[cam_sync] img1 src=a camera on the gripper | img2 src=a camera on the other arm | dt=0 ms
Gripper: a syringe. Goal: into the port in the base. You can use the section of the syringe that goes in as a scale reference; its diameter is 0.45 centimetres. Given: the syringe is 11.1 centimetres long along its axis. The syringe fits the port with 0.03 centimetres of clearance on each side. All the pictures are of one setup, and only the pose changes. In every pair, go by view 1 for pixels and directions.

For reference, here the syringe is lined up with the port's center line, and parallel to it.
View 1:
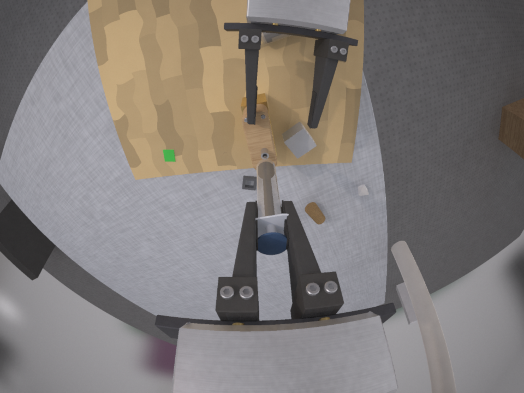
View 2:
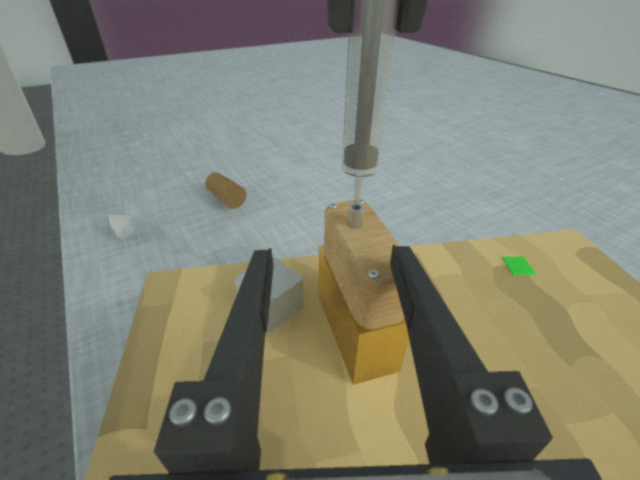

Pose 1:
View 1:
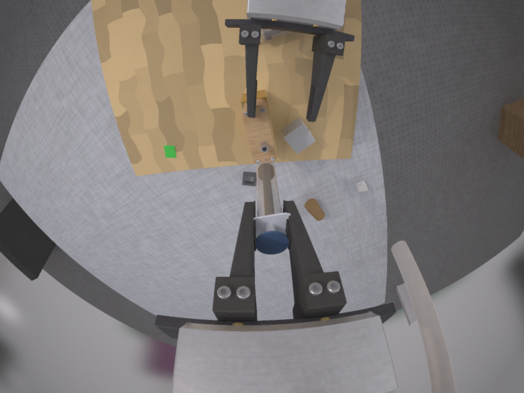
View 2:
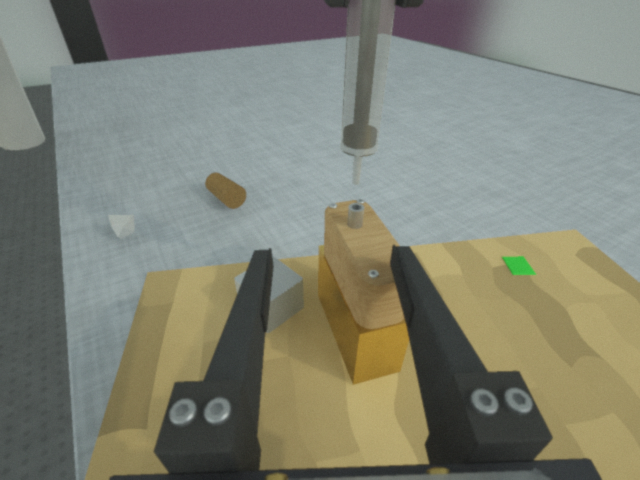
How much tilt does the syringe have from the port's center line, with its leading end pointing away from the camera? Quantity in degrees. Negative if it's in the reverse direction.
1.2

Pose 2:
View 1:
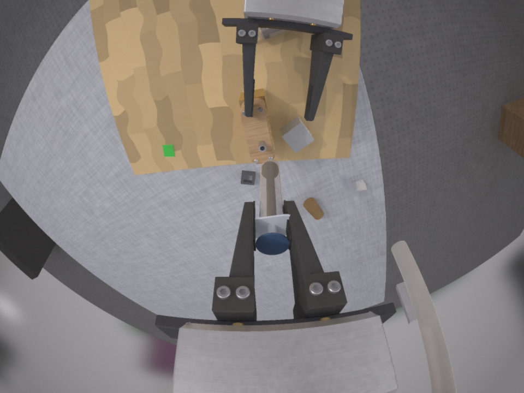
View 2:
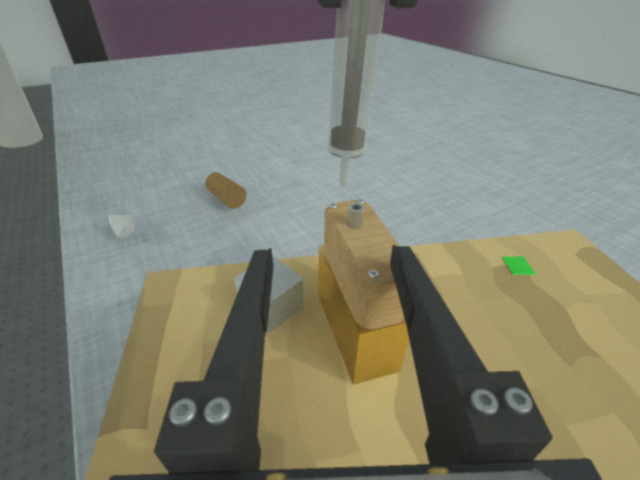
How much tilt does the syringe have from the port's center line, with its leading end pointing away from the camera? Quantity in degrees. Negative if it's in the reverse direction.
-0.2

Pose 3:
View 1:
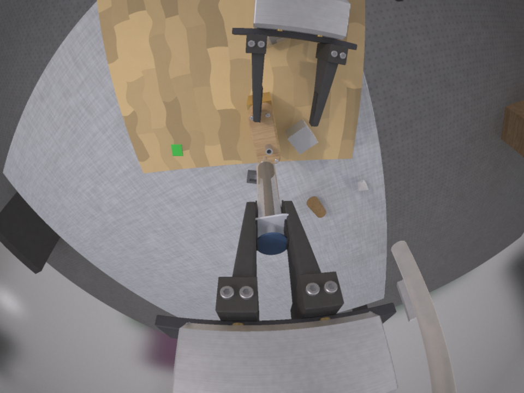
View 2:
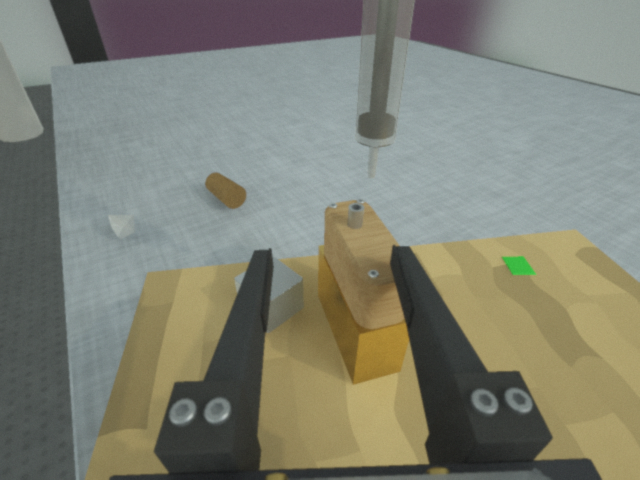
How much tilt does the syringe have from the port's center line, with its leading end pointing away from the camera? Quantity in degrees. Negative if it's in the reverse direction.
1.3

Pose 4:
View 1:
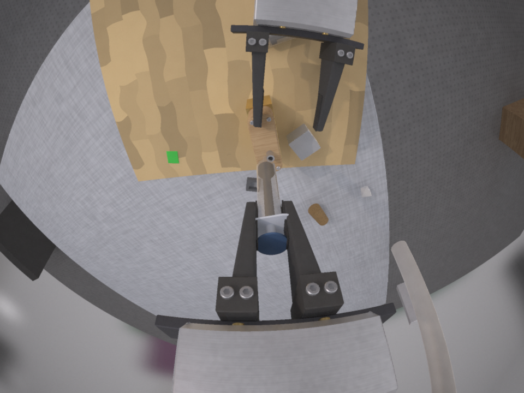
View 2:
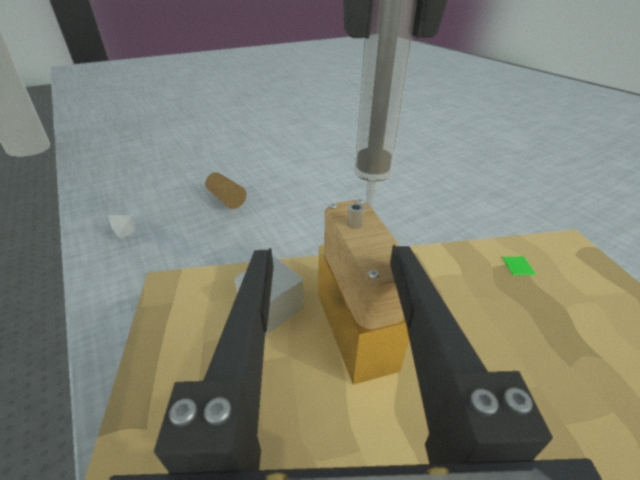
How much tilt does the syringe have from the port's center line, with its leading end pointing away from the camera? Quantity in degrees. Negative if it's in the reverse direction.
0.0
